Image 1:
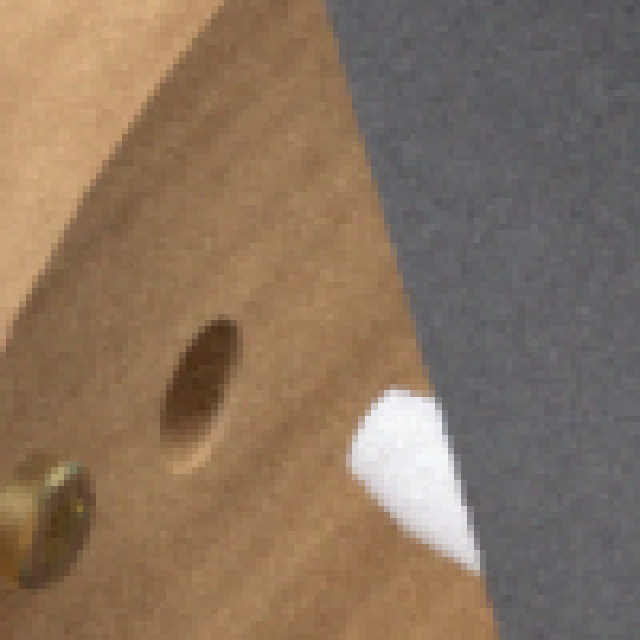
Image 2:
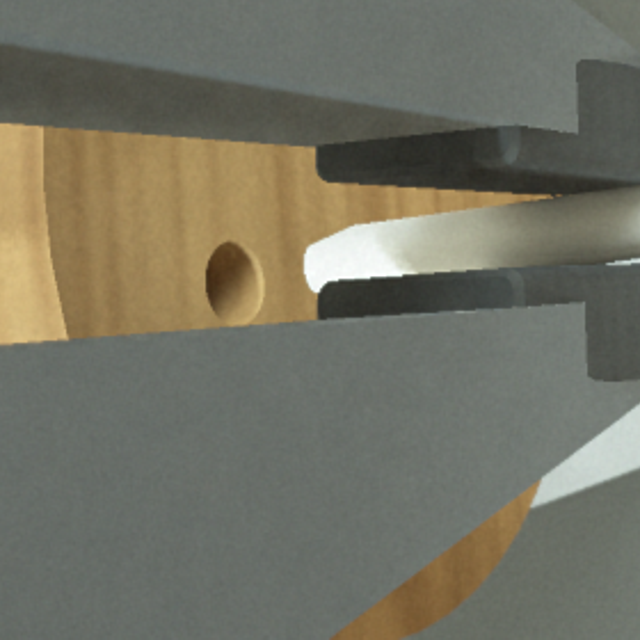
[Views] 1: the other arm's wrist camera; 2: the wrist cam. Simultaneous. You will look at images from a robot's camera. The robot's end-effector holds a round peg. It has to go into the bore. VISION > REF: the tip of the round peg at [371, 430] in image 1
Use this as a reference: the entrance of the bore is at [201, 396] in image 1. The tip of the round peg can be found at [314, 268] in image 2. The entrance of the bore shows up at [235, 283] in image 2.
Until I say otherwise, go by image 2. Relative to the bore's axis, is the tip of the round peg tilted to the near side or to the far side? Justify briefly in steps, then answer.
If it were straight, the round peg would be seen about 55° from end-on
It's seen about 69° from end-on
Its tail end leans 69 - 55 = 14° to the far side, so its tip points to the near side
So: Near side

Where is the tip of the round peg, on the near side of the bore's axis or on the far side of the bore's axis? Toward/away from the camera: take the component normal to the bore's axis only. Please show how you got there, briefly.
Image 2: tip at [314, 268], bore at [235, 283]
Image 1: tip at [371, 430], bore at [201, 396]
Let g be the gap along the axis, d the offset away from image 2's camera, and s the offset downward in image 2
s ≈ -0.2 mm
In image 2 it looks 5.5 mm out along the axis: 0.79 g + 0.62 d = 5.5
In image 1 it looks -1.0 mm across the axis (down is positive): 0.67 d + 0.74 s = -1.0
Solving: g = 8.0 mm, d = -1.3 mm
So: Near side
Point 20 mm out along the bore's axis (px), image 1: [631, 553]
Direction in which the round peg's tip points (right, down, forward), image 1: [-0.84, -0.52, 0.16]
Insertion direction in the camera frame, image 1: [-0.86, -0.36, 0.35]
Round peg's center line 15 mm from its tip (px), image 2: [510, 240]
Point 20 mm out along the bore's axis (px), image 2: [464, 247]
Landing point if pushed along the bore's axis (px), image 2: [223, 283]
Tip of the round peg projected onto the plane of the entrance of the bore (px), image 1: [201, 368]

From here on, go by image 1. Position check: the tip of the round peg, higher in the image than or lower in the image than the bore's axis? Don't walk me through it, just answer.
Higher

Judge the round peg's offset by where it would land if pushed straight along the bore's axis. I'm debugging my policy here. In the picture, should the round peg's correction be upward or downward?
Downward

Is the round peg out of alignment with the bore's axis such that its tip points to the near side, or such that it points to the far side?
Near side

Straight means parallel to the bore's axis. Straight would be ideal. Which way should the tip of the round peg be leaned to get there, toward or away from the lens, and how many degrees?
Away from the lens, 10°
